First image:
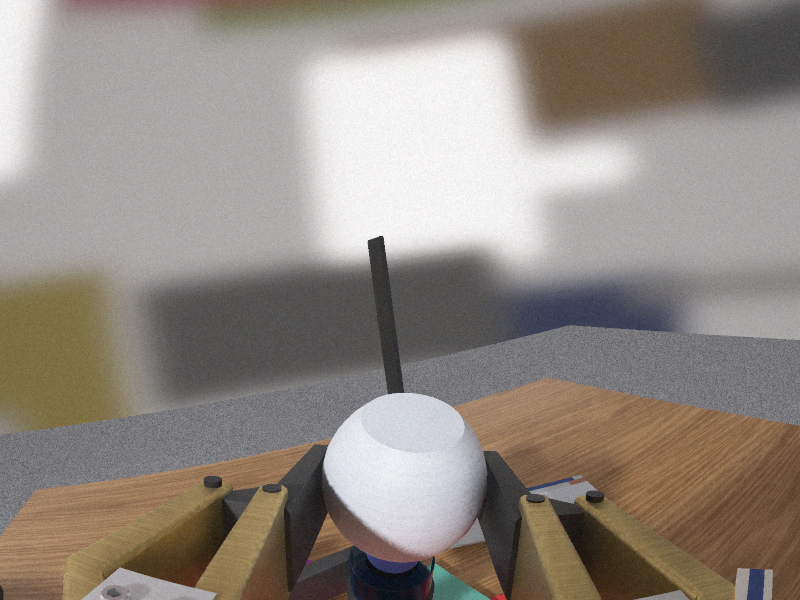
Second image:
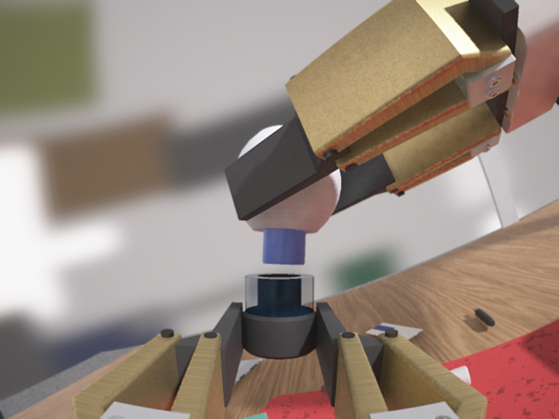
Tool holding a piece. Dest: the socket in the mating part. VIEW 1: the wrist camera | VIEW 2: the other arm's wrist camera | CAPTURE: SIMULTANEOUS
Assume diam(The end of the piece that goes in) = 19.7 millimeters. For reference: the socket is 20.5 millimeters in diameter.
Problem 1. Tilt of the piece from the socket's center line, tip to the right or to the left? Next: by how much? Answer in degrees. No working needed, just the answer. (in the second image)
Left, 2°
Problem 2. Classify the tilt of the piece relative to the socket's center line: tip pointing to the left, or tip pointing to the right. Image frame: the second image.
Left
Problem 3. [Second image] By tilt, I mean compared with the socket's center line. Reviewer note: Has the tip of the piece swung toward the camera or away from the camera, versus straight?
The tip has swung 2° toward the camera.
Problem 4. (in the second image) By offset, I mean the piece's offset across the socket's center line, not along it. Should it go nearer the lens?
No
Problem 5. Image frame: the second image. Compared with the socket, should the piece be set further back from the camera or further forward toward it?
Further back
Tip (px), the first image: (392, 553)
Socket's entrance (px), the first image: (392, 557)
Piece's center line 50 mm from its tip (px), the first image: (408, 450)
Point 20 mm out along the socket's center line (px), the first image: (394, 523)
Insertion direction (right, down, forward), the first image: [-0.05, 0.94, 0.33]
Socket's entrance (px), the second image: (279, 275)
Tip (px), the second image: (283, 264)
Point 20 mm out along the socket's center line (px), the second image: (279, 232)
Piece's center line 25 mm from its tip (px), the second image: (285, 210)
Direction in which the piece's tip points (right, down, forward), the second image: [-0.04, 0.99, -0.16]
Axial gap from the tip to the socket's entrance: 5 mm
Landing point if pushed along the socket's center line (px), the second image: (283, 275)
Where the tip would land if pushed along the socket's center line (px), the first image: (392, 561)
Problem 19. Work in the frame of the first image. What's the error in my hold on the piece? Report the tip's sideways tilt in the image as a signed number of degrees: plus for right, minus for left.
-3°
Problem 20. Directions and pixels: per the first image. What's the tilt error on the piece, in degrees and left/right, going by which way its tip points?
3° left
